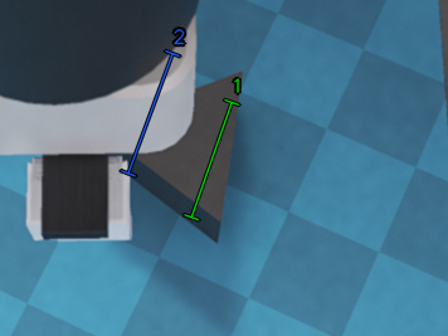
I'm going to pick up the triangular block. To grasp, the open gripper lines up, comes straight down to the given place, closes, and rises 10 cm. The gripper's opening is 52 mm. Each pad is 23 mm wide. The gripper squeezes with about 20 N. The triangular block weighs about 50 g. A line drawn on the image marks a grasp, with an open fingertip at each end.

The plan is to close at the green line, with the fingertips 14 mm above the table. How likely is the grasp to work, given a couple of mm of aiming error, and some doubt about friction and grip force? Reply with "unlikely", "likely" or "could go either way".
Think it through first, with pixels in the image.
Open fingertips: (191, 217) and (231, 102)
Way in: a finger hits the triangular block at (219, 214).
Answer: unlikely
